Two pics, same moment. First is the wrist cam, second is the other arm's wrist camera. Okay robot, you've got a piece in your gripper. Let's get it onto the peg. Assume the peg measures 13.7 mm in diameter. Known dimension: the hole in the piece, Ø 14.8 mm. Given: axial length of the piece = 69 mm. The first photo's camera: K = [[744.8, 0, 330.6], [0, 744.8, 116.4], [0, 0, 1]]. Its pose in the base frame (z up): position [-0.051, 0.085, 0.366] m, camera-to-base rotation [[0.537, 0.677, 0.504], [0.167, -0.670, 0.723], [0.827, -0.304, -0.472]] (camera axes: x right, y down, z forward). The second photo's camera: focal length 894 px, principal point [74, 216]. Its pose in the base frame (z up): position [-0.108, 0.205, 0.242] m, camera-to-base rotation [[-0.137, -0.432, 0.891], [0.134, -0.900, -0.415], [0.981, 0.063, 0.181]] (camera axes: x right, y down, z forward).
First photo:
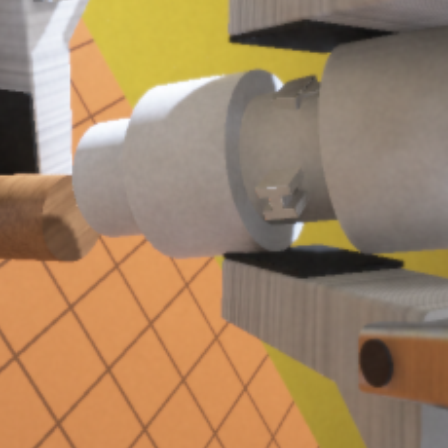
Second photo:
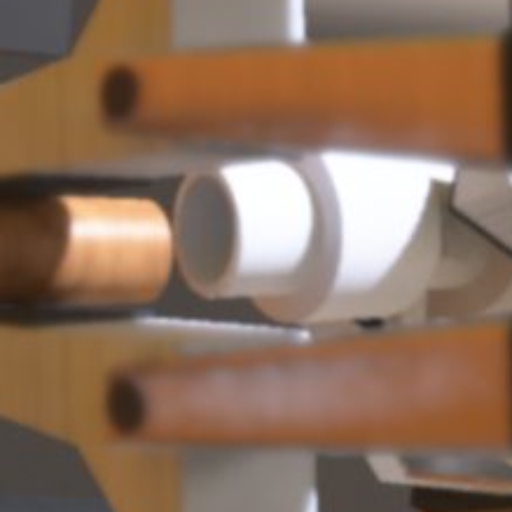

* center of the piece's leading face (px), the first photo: [110, 179]
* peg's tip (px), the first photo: [73, 217]
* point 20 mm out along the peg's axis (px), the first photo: [181, 219]
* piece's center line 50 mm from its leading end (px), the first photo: [420, 140]
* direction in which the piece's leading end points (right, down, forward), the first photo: [-0.92, 0.14, 0.37]
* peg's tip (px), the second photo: [143, 251]
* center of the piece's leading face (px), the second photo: [204, 230]
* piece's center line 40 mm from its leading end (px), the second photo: [436, 225]
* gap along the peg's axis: 6.2 mm
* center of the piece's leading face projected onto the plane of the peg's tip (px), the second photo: [164, 229]
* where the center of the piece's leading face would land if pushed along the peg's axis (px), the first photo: [78, 180]
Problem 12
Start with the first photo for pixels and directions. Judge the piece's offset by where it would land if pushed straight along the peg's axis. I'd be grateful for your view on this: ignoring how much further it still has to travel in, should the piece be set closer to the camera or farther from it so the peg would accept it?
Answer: closer
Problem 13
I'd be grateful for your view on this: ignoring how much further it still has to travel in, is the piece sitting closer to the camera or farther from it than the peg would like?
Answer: farther
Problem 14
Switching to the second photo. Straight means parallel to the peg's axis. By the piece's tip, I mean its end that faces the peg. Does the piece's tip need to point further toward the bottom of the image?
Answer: No
